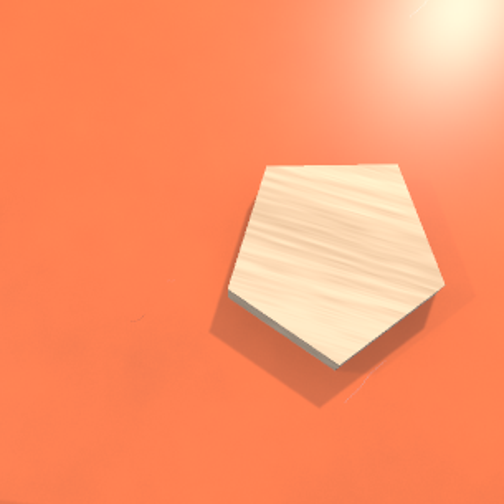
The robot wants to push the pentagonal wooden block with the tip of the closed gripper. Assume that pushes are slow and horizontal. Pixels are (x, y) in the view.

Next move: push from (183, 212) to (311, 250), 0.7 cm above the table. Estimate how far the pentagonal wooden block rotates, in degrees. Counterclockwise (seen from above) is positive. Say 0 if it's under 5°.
0
